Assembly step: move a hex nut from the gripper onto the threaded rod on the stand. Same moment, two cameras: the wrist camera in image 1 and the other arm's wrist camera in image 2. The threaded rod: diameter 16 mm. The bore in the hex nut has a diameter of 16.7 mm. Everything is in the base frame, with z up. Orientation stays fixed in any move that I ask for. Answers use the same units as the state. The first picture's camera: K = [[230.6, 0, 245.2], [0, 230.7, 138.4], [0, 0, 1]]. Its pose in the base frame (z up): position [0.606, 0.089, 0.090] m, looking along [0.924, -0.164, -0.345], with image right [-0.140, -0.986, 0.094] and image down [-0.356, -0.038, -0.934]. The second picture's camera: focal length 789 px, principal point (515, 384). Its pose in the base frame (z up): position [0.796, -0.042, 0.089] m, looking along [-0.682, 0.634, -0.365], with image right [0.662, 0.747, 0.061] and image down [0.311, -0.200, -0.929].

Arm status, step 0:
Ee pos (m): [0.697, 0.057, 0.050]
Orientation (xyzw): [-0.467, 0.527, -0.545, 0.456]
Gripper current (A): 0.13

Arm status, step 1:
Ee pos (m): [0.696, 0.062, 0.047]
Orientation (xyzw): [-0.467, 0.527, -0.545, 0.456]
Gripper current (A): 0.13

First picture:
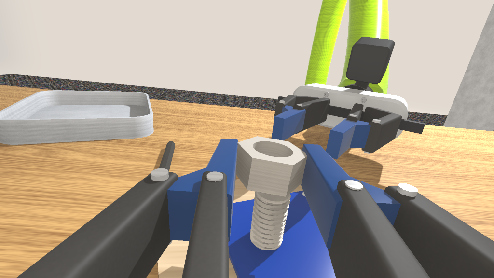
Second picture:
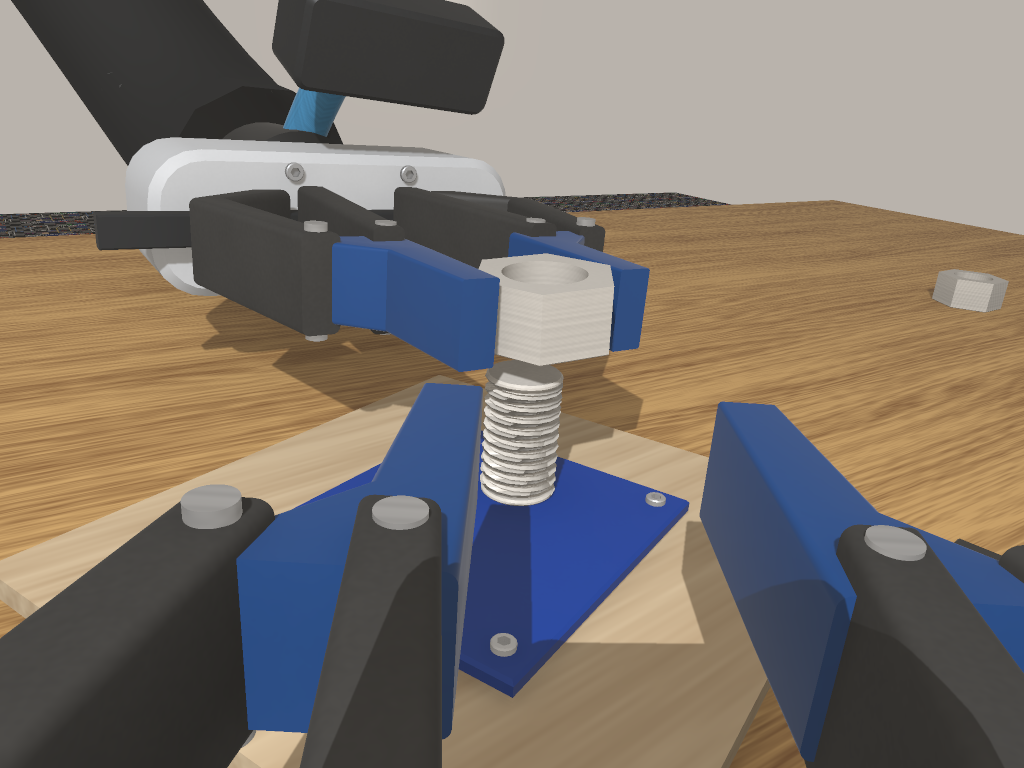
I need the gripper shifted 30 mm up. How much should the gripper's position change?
[0.000, 0.000, 0.030]
